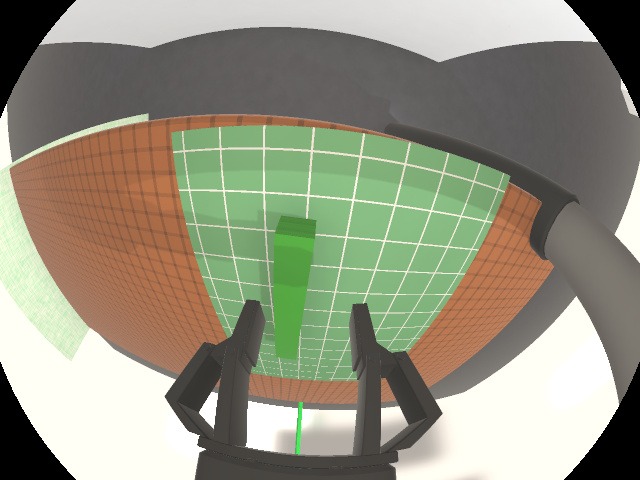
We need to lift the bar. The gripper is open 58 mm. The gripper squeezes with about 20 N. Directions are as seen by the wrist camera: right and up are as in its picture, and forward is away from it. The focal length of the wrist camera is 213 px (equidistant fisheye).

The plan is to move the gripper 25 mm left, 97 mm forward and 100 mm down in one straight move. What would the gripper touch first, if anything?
Nothing
